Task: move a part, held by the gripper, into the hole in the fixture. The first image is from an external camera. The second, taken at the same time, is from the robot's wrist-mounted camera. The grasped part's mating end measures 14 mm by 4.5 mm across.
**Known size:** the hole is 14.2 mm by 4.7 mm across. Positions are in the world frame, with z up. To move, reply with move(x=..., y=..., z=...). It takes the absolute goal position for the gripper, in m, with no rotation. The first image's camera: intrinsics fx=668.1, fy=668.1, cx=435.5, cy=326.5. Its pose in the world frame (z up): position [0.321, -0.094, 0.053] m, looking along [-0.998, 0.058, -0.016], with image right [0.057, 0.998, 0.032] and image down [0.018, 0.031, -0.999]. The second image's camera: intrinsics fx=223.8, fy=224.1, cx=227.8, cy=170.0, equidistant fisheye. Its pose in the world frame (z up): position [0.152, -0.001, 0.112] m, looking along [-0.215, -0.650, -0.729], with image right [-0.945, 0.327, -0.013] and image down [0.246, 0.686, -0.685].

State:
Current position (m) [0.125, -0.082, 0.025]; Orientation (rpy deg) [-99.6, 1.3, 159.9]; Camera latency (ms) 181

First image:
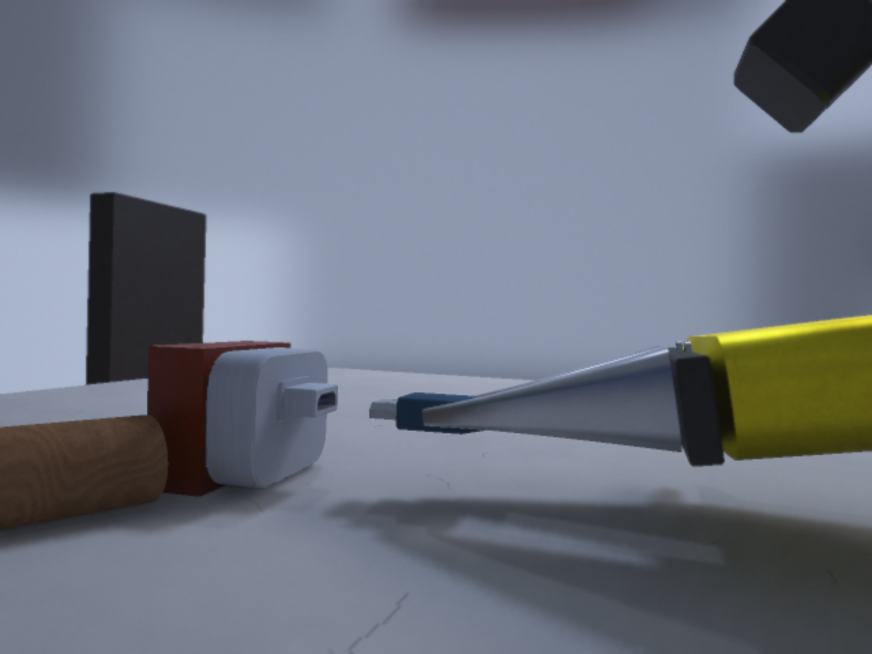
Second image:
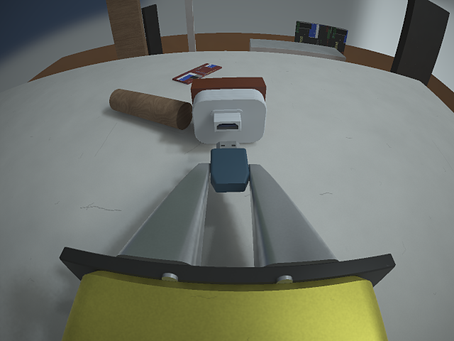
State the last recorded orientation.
[-99.6, 1.3, 159.9]
